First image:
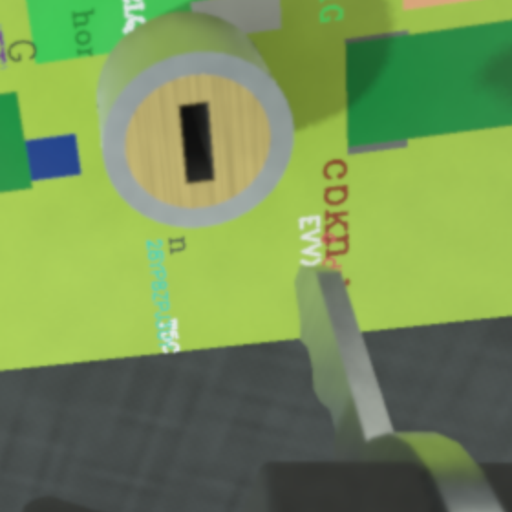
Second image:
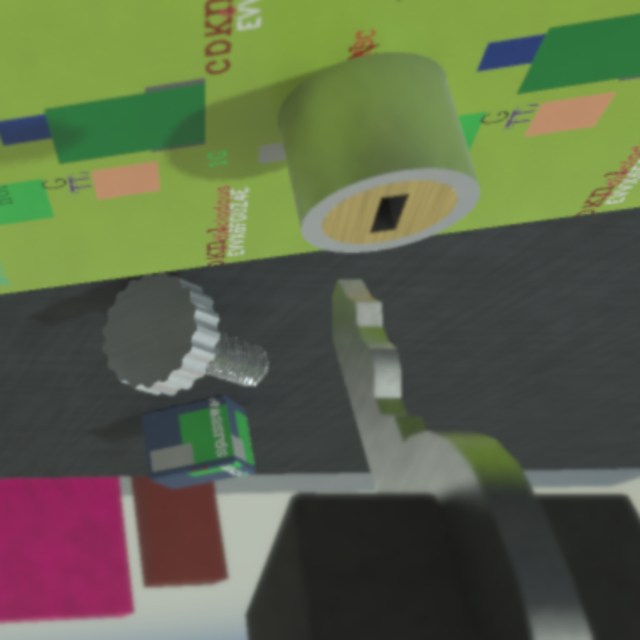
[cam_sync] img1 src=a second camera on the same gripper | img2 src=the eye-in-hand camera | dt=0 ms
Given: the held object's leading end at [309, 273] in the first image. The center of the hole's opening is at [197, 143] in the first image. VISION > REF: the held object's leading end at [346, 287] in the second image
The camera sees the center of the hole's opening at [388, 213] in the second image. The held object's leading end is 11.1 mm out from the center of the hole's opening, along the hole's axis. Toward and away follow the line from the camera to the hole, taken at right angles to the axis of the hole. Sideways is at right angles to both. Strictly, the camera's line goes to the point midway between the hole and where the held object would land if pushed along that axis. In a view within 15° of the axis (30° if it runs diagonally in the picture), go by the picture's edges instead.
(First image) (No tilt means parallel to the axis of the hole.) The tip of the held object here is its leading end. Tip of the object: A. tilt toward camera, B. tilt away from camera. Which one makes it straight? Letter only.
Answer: B

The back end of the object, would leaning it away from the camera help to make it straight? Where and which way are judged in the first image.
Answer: No

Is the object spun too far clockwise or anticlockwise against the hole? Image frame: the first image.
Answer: clockwise

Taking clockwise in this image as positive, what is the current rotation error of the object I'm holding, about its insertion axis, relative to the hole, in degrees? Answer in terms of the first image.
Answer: +11.2°

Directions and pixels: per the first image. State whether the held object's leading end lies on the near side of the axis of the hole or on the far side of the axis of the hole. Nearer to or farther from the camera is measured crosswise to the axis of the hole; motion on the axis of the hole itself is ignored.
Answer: Far side

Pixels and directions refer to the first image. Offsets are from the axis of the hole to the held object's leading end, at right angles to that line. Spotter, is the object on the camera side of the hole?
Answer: No
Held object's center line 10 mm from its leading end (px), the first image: [336, 367]
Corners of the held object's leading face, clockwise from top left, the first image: [299, 265], [324, 265], [318, 282], [294, 282]
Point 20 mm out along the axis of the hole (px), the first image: [228, 240]
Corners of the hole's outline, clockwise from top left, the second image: [380, 197], [409, 192], [395, 229], [368, 233]
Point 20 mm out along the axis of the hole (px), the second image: [436, 400]
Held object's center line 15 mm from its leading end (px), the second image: [389, 423]
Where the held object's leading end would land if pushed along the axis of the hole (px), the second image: [322, 182]
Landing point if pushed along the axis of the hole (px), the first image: [284, 217]

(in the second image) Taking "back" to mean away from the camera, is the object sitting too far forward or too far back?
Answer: too far forward

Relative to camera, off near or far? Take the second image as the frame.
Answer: Near
